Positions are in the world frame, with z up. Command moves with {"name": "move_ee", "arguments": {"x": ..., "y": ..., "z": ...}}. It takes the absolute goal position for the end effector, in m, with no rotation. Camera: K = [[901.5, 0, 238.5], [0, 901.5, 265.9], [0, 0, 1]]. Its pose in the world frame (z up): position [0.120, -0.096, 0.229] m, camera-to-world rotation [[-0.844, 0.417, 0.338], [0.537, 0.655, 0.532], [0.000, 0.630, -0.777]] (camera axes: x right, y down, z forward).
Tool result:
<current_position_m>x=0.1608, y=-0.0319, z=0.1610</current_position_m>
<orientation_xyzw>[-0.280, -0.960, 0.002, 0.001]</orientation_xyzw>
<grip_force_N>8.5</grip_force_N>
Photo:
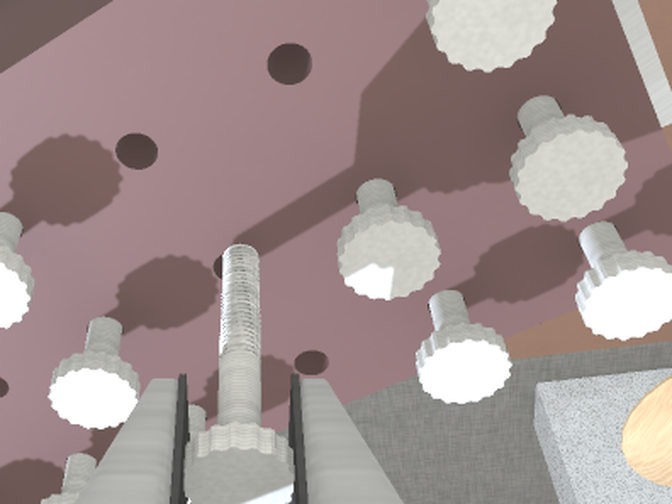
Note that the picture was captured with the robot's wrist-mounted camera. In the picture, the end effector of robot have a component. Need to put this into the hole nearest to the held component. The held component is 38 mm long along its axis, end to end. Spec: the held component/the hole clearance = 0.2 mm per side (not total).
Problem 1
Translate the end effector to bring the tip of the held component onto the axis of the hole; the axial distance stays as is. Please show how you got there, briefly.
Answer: Now at x=0.1608, y=-0.0319, z=0.1610
Move by x=0.0025, y=0.0017, z=0.0000
x: 0.1608 + 0.0025 = 0.1633
y: -0.0319 + 0.0017 = -0.0302
z: 0.1610 + 0.0000 = 0.1610
So: {"name": "move_ee", "arguments": {"x": 0.1633, "y": -0.0302, "z": 0.1610}}

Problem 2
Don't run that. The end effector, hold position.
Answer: {"name": "move_ee", "arguments": {"x": 0.1608, "y": -0.0319, "z": 0.1610}}

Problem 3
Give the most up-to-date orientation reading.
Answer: [-0.280, -0.960, 0.002, 0.001]
